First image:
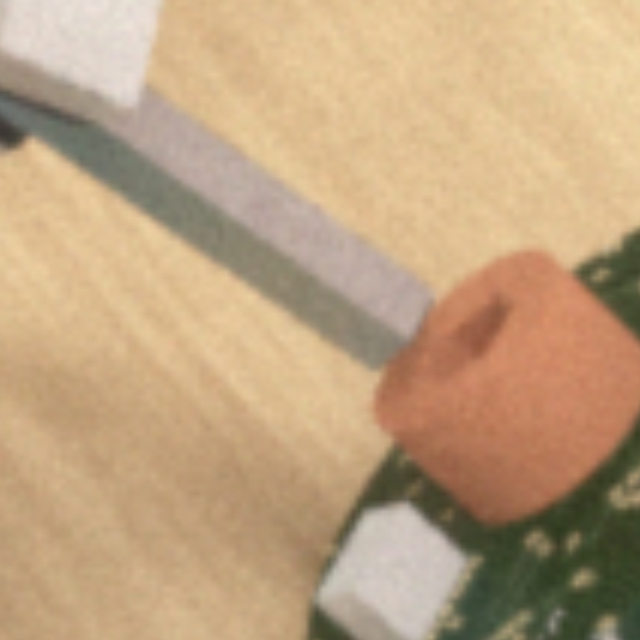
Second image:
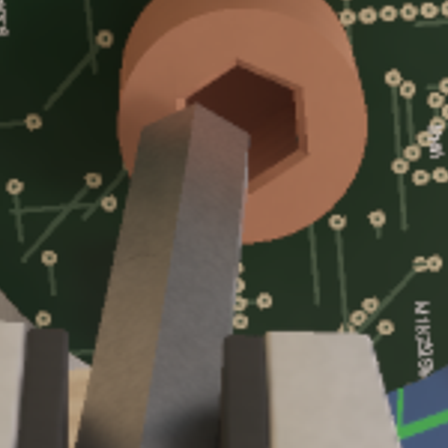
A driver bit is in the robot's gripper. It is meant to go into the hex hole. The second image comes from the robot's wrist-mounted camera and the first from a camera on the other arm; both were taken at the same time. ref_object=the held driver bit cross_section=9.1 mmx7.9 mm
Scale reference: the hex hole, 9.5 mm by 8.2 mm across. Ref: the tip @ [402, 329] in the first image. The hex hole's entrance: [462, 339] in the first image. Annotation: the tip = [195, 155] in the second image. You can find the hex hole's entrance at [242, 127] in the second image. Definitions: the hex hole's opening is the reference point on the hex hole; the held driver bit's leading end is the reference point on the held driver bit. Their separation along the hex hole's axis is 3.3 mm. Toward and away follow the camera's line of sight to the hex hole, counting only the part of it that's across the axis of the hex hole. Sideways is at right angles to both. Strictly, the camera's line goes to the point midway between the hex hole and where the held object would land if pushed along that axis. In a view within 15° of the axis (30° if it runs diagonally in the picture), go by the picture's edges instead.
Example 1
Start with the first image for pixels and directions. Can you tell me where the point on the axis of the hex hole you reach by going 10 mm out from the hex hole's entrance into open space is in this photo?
[378, 259]

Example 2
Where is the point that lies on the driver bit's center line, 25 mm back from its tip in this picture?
[159, 158]

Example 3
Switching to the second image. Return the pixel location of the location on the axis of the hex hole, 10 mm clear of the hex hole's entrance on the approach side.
[246, 176]

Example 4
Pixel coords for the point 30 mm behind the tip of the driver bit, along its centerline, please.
[160, 380]

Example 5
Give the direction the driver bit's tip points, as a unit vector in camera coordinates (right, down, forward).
[0.12, -0.34, 0.93]

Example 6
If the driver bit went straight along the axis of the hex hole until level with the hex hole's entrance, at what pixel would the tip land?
[194, 139]

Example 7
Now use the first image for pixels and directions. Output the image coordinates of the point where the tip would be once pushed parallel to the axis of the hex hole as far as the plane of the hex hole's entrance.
[429, 354]

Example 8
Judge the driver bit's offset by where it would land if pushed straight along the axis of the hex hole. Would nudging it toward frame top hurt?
No

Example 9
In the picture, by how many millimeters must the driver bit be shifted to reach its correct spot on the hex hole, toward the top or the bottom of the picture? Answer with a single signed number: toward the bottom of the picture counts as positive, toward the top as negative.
-2.6 mm

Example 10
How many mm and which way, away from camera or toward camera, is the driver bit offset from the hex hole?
2.7 mm away from the camera.

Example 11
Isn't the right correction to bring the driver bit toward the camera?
Yes

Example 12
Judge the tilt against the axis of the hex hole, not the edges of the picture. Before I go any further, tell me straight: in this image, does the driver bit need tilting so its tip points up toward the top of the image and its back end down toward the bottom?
No

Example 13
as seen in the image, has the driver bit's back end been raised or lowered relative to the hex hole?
it's been lowered.

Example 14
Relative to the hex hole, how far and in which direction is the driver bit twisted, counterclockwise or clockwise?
It's twisted 7° clockwise.

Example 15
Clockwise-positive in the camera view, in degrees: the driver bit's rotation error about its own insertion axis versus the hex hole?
7°
